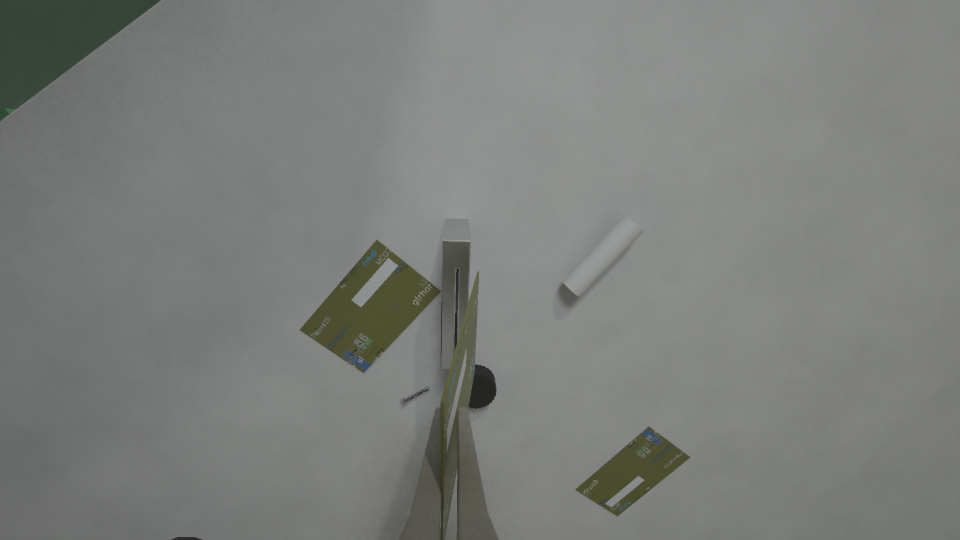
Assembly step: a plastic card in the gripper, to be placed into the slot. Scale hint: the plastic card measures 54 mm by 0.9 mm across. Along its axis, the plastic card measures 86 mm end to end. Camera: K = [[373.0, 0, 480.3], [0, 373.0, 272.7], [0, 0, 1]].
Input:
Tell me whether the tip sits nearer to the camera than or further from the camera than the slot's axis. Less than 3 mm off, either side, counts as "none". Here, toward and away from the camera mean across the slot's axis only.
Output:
Nearer
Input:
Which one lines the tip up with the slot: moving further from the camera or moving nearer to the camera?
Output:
Further
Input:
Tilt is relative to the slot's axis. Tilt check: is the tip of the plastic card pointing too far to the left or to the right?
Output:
right
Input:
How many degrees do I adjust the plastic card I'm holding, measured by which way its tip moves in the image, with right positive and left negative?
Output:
-9°
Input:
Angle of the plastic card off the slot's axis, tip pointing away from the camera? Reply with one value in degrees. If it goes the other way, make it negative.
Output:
-1
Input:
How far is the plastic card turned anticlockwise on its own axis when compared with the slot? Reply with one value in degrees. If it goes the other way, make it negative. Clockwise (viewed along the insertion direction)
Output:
0
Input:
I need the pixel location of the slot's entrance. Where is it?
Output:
[456, 317]
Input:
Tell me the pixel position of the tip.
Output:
[475, 324]
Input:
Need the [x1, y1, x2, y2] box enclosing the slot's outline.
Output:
[454, 271, 458, 358]
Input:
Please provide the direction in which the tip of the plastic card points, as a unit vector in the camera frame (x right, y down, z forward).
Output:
[0.09, -0.36, 0.93]
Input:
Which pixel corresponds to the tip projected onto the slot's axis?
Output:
[456, 338]
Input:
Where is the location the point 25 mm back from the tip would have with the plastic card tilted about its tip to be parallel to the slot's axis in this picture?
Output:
[478, 352]
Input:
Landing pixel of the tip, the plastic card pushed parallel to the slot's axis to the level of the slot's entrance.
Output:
[474, 304]
